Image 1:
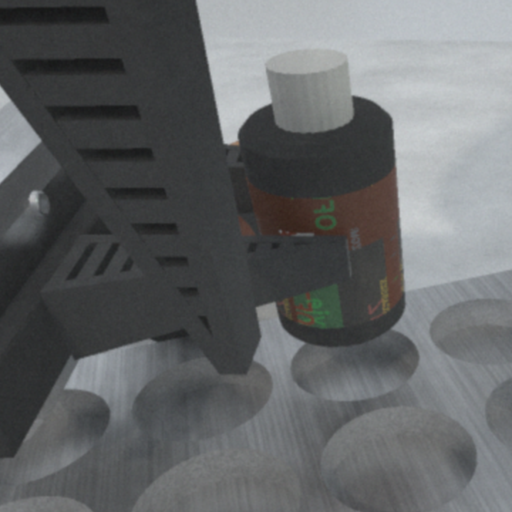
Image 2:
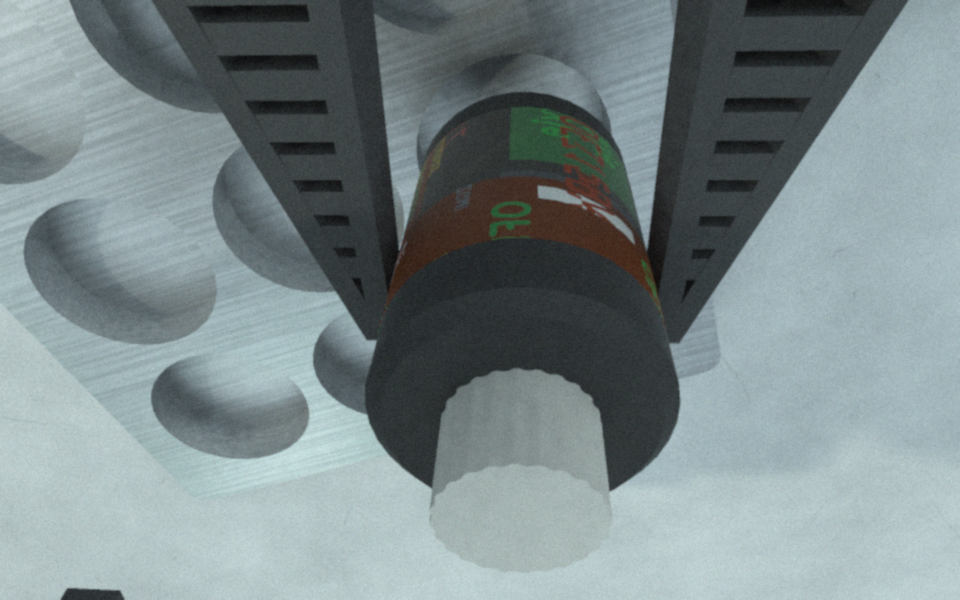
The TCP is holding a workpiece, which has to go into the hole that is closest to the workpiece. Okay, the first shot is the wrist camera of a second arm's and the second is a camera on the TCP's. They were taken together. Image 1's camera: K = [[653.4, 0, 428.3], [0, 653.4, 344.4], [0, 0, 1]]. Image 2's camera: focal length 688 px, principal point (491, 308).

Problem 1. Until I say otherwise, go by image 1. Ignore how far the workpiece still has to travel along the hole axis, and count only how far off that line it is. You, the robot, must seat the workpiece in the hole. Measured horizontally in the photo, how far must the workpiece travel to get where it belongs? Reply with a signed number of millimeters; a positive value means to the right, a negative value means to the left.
+1.6 mm
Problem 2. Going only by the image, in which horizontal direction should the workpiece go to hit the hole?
Rightward
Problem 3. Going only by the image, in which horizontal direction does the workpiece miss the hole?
Leftward
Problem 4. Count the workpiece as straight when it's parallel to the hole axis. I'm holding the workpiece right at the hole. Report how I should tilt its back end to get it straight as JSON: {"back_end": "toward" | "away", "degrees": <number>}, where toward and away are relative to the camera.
{"back_end": "away", "degrees": 6}
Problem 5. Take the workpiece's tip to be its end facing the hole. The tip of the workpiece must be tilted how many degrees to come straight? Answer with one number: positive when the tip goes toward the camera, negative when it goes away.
+6°
